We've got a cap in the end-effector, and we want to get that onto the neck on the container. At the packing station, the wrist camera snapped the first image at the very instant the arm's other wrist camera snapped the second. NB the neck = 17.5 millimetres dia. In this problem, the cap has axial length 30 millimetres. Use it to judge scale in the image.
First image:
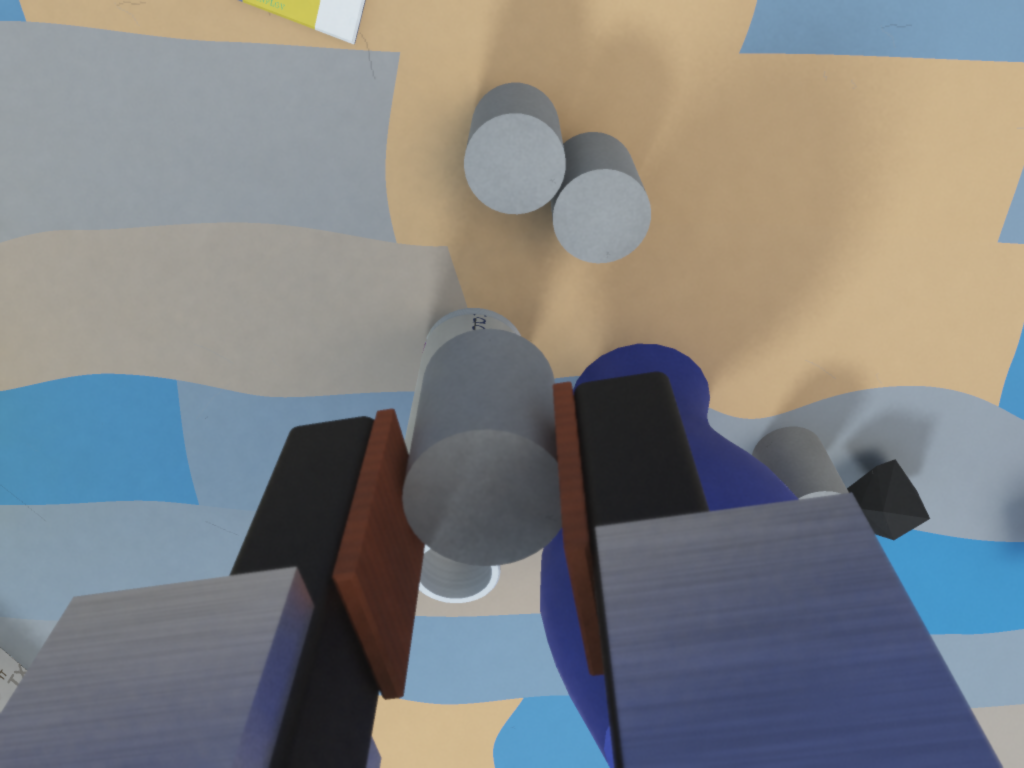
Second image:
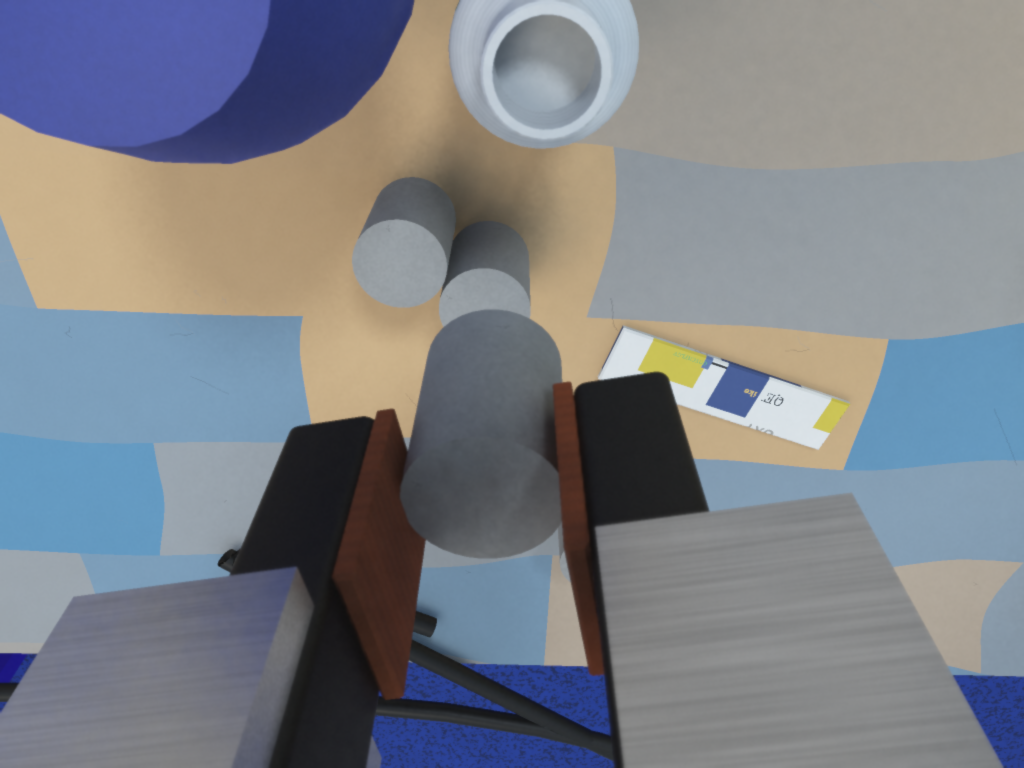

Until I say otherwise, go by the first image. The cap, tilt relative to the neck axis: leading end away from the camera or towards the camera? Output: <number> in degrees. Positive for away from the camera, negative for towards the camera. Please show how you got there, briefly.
Leading end at (488, 388)
20 mm back along its center line: (487, 457)
If it were straight, that would be at (484, 465)
The difference has a component of 8.1 px towards the camera
At about 5.85 px/mm, that's 8.1 / 5.85 = 1.4 mm
Its tail end leans asin(1.4 / 20) = 4° that way, so its leading end points away from the camera
=> 4

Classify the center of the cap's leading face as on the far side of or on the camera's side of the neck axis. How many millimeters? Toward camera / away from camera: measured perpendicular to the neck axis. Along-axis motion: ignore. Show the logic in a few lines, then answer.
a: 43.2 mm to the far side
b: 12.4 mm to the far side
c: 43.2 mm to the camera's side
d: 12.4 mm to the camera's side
Leading end at (488, 388), neck at (454, 571)
Gap along the axis ≈ 2.8 mm
Pushed straight on, it lands at (489, 379)
Its miss has a component of 193.4 px towards the camera
Scale that way ≈ 4.48 px/mm
Offset = 193.4 / 4.48 = 43.2 mm
=> c

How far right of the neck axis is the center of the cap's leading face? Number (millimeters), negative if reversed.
3.4
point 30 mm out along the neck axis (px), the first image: (441, 709)
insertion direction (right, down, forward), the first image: [0.01, -0.53, 0.85]
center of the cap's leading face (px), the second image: (494, 366)
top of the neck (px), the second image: (546, 74)
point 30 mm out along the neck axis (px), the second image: (556, 134)
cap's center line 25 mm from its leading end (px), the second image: (485, 474)
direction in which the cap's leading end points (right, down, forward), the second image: [0.03, -0.58, 0.81]
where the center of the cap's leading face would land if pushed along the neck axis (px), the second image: (494, 357)

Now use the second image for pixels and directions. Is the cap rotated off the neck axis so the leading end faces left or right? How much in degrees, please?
right, 1°
